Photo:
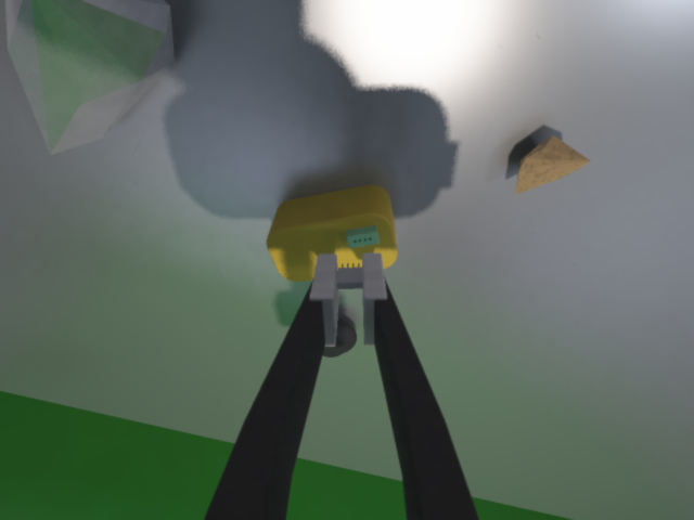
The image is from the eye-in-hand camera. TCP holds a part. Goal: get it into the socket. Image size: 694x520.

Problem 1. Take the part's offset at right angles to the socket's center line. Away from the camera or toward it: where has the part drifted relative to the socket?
Away from it
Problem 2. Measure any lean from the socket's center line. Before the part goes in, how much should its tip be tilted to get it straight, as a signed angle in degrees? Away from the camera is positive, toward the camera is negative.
-10°
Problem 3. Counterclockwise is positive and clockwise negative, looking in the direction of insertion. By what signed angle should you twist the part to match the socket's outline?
+11°
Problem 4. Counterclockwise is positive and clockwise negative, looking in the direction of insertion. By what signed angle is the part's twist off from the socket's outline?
-11°
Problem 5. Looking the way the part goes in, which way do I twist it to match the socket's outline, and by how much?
Counterclockwise, 11°
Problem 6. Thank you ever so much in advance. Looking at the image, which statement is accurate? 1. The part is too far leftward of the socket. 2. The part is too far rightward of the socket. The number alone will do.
1
